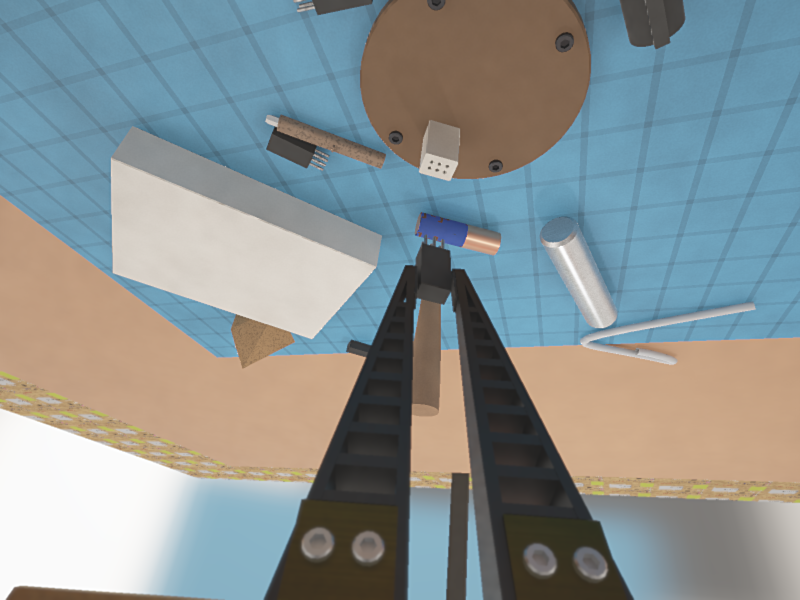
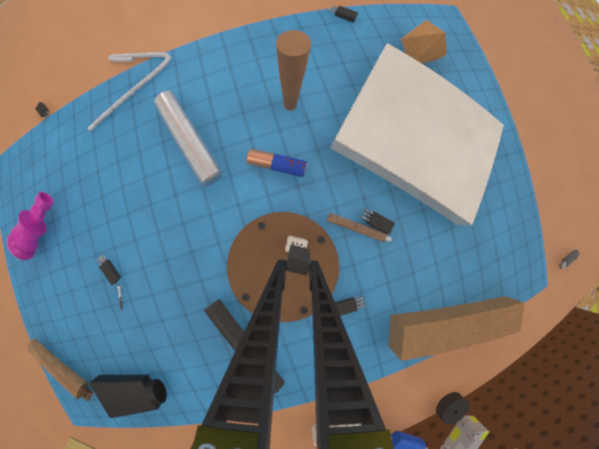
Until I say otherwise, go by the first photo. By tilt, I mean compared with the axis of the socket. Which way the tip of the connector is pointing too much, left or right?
It points too much to the left.
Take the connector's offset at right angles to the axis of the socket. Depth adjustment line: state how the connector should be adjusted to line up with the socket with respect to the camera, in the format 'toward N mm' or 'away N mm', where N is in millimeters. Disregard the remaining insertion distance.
toward 1.8 mm
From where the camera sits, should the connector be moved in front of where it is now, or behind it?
in front
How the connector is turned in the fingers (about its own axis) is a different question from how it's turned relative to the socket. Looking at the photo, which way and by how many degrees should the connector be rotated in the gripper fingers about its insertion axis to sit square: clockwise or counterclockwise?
counterclockwise, 13°
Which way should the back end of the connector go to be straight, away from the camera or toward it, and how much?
Away from the camera, 12 degrees.
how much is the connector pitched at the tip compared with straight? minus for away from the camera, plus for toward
-12°
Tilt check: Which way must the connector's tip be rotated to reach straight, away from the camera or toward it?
The tip must be rotated 12° toward the camera.
